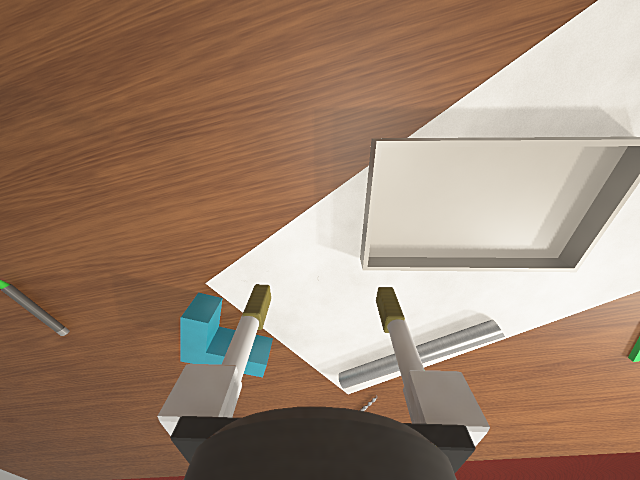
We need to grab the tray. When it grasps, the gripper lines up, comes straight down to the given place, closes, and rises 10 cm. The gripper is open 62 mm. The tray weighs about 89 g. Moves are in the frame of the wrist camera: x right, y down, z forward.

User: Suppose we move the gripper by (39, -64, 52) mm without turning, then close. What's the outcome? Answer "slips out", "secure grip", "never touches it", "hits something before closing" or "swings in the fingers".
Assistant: secure grip
